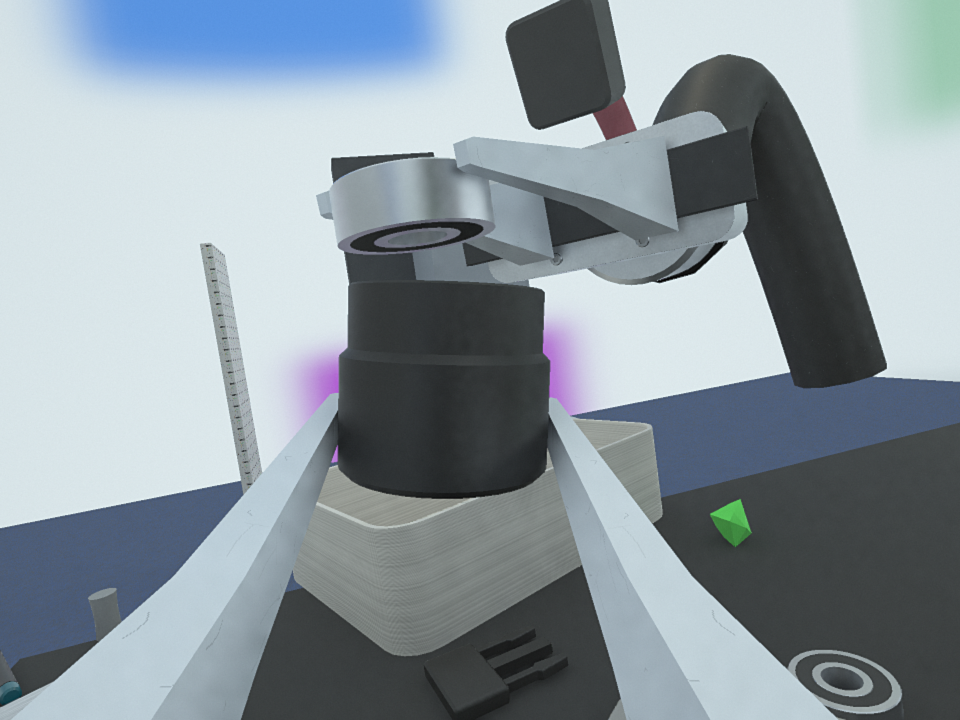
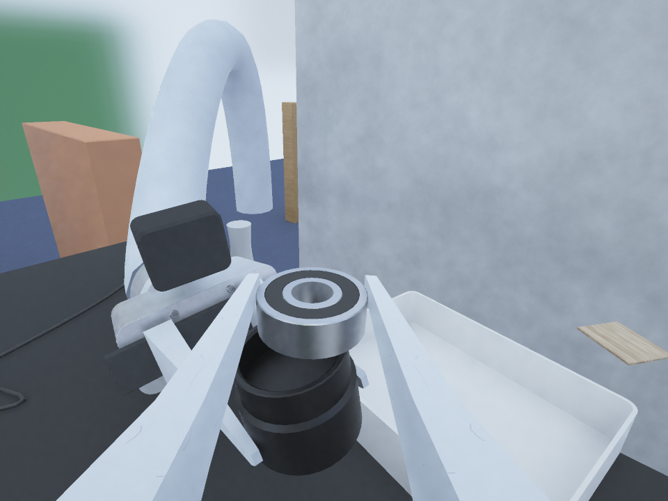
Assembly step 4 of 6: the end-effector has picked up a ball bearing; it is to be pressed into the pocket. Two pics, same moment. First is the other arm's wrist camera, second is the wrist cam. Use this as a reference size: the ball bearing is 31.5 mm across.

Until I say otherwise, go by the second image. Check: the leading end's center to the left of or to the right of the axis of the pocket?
right

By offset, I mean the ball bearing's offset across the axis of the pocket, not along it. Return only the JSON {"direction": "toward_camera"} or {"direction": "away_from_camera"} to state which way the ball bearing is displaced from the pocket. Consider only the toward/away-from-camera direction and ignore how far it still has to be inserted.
{"direction": "toward_camera"}

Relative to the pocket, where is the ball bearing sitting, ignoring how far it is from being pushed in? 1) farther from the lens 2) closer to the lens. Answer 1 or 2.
2

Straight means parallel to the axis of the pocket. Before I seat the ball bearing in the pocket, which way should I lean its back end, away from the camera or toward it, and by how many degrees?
Toward the camera, by 2.3 degrees.

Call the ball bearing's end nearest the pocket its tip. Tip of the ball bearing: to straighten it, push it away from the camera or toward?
Away

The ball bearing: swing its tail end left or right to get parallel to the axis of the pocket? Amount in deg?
left, 9.7 degrees
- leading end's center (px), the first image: (417, 238)
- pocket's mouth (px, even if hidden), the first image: (447, 288)
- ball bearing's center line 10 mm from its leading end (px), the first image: (410, 188)
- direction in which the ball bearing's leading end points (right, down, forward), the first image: [0.14, 0.99, 0.04]
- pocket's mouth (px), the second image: (288, 348)
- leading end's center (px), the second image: (312, 323)
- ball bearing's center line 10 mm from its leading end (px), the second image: (312, 293)
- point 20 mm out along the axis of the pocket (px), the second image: (276, 295)
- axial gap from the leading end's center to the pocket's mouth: 10.1 mm
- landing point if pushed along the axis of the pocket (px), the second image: (316, 349)
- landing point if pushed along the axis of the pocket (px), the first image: (416, 289)
